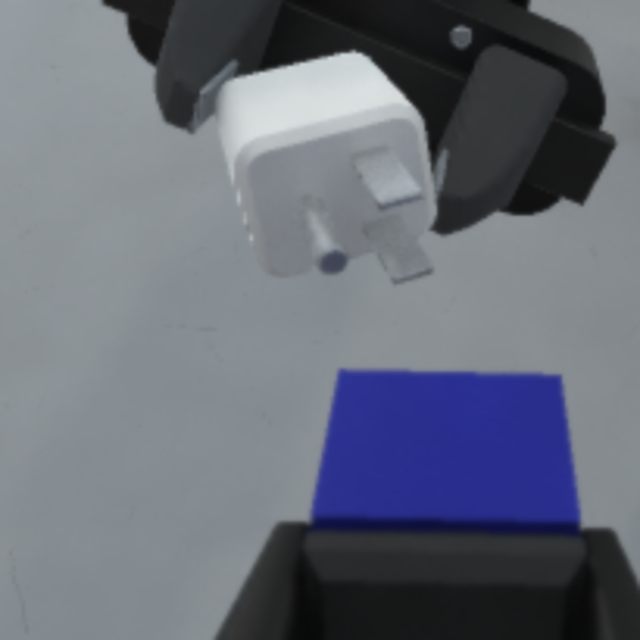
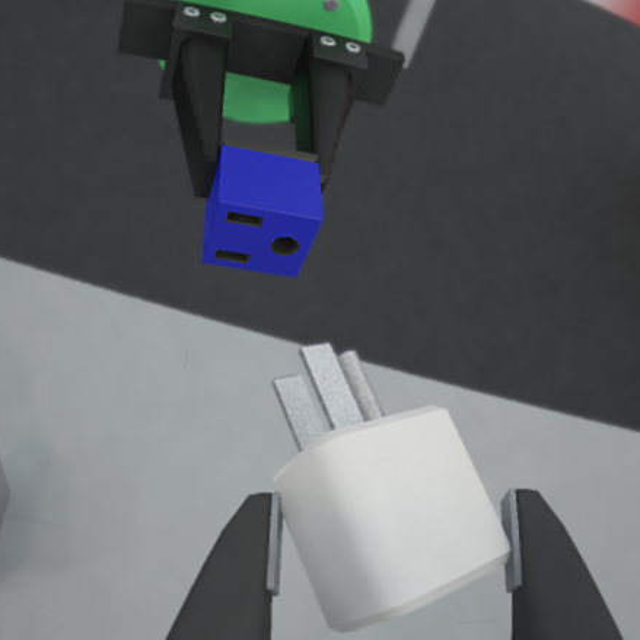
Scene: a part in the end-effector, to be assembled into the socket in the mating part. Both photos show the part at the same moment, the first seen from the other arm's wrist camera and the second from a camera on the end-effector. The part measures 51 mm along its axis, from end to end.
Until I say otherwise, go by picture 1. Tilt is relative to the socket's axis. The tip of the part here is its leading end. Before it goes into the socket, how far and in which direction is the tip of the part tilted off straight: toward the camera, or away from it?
6° toward the camera
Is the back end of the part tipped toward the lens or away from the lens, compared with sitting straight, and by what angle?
Away from the lens, 6°
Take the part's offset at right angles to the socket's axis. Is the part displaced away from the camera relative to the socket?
No
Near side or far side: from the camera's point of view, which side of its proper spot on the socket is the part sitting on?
Near side
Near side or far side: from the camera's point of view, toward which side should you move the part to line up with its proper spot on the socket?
Far side
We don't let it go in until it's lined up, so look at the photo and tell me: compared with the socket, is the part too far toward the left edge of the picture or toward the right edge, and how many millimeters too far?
Toward the left edge, 11.6 mm
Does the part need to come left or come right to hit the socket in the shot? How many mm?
Right, 11.6 mm
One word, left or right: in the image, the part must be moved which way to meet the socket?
right
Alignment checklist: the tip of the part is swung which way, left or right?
right
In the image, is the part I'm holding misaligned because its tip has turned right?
Yes
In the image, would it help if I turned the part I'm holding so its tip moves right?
No
